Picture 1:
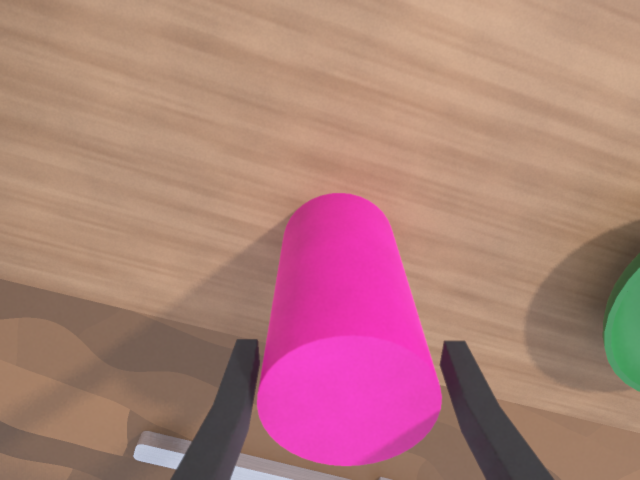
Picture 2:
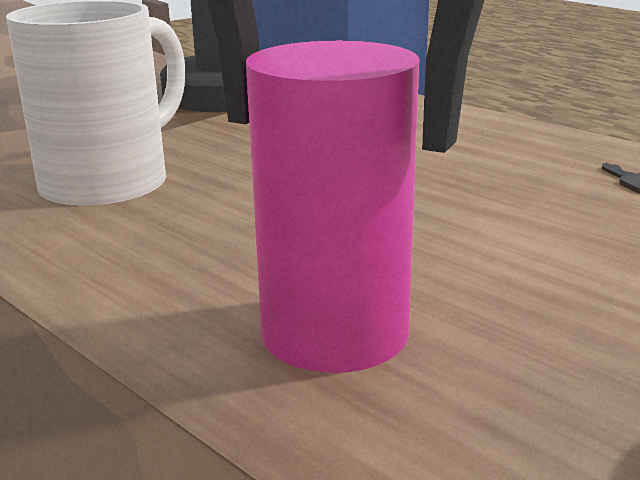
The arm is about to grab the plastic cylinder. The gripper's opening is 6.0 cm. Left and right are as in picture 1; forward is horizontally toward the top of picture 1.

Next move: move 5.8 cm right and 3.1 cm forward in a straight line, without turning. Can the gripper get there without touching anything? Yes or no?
No
